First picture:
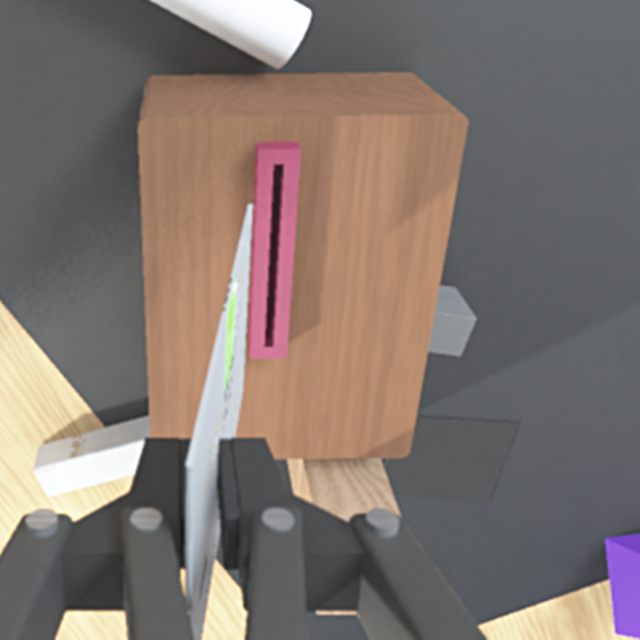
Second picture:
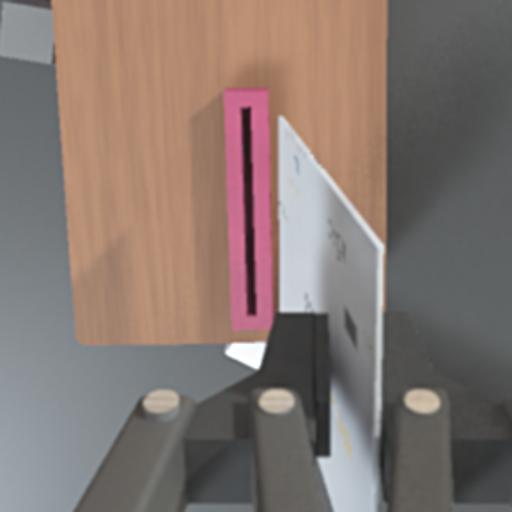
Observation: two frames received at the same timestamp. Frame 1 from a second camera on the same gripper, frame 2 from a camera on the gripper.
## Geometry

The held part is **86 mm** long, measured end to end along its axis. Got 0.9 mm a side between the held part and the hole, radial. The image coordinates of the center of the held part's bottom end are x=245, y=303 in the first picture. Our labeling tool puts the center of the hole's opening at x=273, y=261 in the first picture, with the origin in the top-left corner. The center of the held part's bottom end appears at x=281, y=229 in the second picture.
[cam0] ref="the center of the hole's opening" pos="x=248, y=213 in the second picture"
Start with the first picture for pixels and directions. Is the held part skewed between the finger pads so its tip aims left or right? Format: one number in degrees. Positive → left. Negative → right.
-10
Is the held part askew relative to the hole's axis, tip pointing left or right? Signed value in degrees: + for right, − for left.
10
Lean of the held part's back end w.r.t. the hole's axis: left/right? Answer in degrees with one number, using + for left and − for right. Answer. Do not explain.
10
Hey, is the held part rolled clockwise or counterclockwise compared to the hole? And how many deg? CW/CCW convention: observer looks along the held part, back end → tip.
1° clockwise
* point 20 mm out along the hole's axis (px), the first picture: x=283, y=299
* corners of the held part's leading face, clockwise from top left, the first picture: x=248, y=208, x=252, y=209, x=243, y=385, x=239, y=385
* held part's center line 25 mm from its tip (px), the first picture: x=234, y=361
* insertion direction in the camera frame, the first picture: [0.00, -0.46, 0.89]
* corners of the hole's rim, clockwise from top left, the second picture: x=240, y=106, x=251, y=106, x=257, y=315, x=246, y=315
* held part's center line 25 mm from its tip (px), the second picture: x=298, y=269
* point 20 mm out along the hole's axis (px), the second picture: x=242, y=240
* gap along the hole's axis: 18 mm
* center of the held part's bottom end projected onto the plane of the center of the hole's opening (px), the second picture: x=284, y=206
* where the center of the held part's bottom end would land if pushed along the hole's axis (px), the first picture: x=239, y=268
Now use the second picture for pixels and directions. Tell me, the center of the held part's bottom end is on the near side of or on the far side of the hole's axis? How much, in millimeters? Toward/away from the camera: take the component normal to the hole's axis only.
4 mm to the near side
